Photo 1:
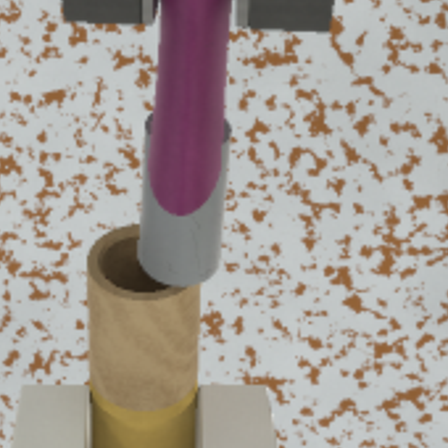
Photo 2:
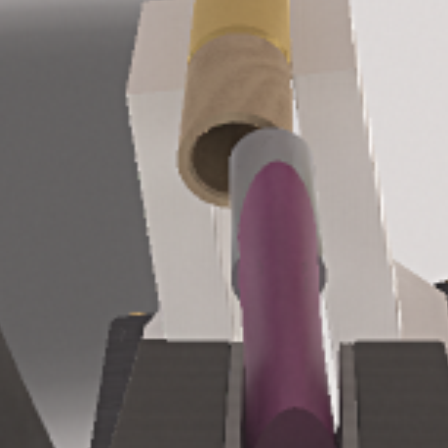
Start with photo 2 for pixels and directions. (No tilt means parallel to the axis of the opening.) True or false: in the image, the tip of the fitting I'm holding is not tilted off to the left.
False
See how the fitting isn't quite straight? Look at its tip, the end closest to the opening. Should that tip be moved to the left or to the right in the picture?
Right
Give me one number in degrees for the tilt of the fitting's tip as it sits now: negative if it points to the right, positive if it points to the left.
+2.3°
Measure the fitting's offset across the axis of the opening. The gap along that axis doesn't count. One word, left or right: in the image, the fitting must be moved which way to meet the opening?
left
